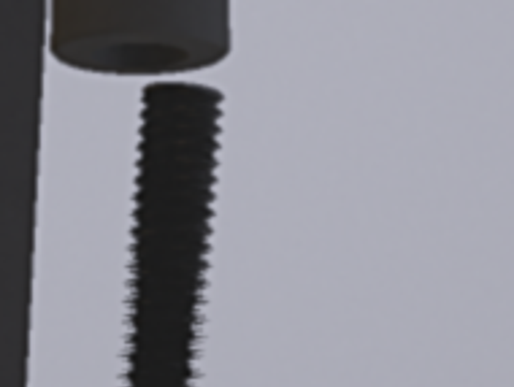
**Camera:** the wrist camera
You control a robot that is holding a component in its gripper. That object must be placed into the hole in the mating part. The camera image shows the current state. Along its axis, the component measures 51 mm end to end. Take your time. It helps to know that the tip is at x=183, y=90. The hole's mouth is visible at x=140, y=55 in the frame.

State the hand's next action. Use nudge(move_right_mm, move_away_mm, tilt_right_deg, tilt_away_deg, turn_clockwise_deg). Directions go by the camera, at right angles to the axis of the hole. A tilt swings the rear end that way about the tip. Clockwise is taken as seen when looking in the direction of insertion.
nudge(-3.7, -11.3, 6, 0, 0)
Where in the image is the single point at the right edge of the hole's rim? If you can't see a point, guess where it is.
x=190, y=55
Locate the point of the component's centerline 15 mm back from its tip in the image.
x=169, y=255
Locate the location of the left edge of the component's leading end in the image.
x=141, y=86
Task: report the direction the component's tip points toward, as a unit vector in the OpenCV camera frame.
[0.11, -0.95, 0.31]
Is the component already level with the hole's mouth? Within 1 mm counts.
Yes
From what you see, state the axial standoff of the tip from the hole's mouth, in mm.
0.5 mm
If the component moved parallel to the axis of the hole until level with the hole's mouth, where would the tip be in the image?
x=182, y=85
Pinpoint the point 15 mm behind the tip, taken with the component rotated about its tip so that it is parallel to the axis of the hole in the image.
x=186, y=255
